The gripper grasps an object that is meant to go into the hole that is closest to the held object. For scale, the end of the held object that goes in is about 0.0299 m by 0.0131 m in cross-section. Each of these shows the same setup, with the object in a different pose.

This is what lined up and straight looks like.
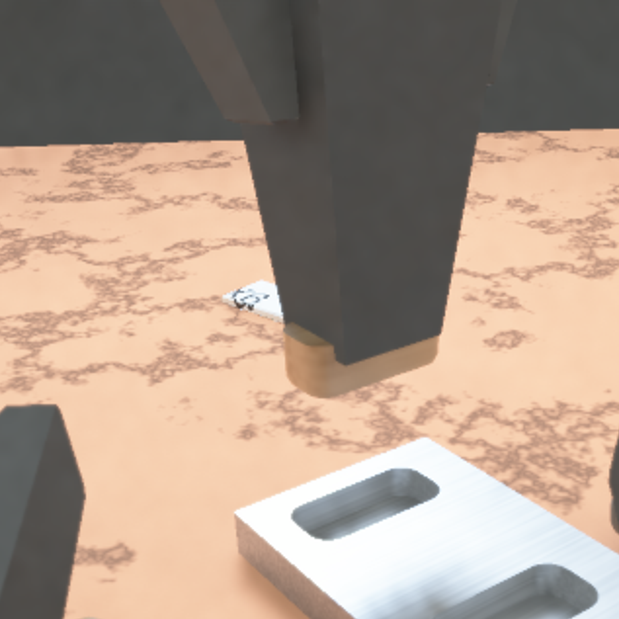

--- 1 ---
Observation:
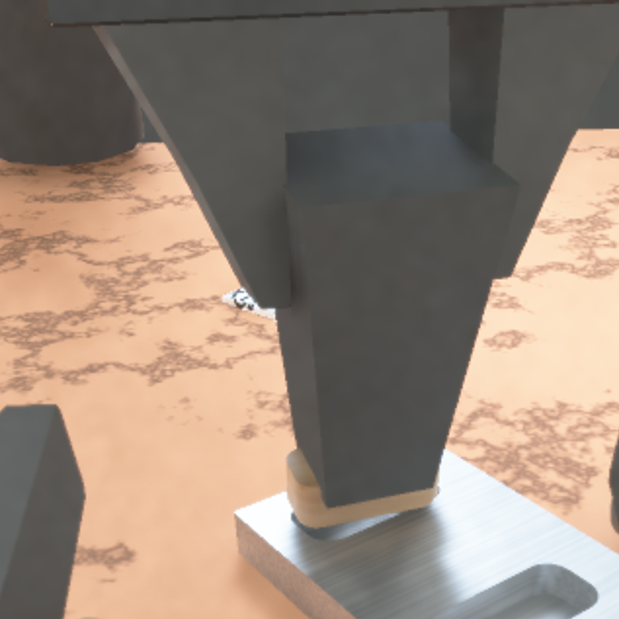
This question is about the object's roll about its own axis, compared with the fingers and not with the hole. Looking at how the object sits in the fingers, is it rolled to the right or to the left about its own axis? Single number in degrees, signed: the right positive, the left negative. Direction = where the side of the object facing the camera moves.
0.0
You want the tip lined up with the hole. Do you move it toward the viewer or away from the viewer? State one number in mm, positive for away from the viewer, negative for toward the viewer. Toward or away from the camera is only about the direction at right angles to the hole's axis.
2.3
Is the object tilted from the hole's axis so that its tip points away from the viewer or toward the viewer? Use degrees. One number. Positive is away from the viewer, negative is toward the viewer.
5.6
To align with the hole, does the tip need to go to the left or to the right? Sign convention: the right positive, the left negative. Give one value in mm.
0.8
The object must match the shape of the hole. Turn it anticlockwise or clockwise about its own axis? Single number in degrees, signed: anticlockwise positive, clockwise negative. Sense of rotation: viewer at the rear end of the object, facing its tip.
16.3
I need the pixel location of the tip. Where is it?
[362, 498]
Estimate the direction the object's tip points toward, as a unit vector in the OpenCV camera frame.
[-0.04, 0.80, 0.60]

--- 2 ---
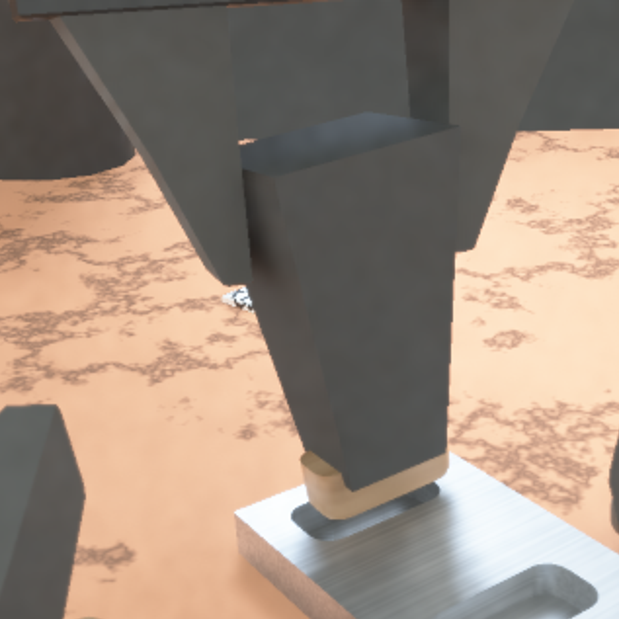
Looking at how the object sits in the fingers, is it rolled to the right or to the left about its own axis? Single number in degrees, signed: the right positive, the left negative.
9.7
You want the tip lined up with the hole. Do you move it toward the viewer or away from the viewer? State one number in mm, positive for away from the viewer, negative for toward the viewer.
-2.2
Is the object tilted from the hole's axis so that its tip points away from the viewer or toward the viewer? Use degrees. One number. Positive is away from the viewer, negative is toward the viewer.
-2.2
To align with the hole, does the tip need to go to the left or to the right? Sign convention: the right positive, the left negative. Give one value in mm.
-2.9
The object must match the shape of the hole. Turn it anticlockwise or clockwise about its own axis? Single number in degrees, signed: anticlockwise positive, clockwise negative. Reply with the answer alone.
5.7
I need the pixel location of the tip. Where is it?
[380, 486]
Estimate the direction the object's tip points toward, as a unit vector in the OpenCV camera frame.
[0.14, 0.87, 0.48]

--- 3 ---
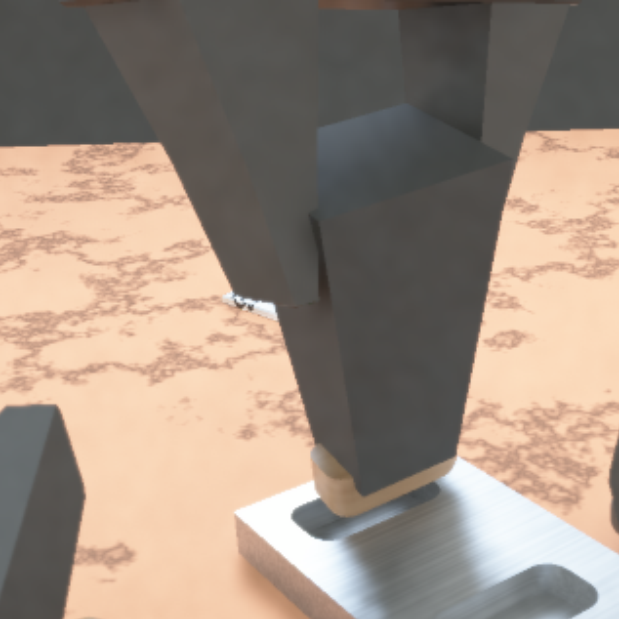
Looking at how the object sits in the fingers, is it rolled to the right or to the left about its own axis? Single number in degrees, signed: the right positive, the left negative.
-16.4
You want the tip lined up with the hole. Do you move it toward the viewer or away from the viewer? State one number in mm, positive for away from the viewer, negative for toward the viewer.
-4.7
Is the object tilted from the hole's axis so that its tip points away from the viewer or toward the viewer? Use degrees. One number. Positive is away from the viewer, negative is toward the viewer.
8.9
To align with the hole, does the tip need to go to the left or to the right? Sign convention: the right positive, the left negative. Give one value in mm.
-4.1
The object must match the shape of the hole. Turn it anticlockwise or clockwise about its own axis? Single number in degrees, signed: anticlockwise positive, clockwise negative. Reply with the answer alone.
5.7
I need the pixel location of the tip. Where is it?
[386, 478]
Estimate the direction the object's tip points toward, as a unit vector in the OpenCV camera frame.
[0.06, 0.76, 0.64]

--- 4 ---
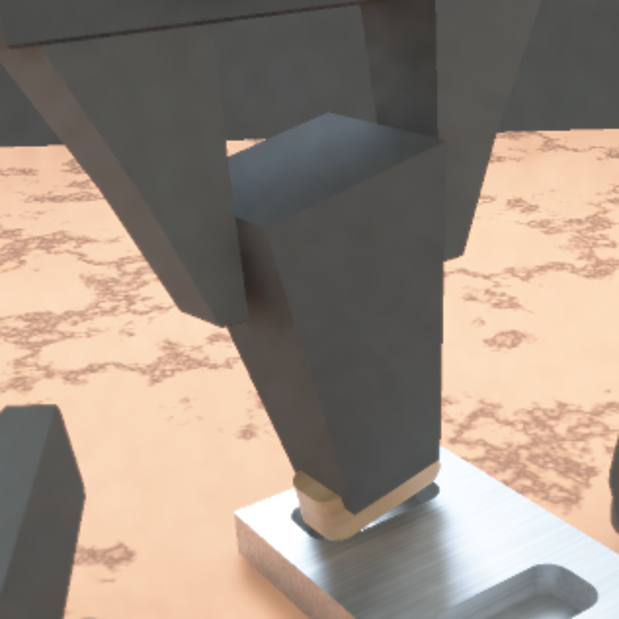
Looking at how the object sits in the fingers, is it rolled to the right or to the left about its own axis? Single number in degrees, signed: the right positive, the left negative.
2.0
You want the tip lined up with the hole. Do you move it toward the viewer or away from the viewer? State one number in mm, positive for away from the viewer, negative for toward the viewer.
2.0
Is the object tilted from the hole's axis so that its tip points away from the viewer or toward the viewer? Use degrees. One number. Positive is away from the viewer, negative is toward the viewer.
6.1
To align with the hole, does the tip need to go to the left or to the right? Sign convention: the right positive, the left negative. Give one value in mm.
-1.5
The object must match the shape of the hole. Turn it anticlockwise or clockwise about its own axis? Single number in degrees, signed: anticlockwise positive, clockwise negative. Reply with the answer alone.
-2.0
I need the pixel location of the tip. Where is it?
[373, 495]
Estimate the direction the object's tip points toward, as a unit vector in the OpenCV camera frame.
[0.18, 0.78, 0.60]
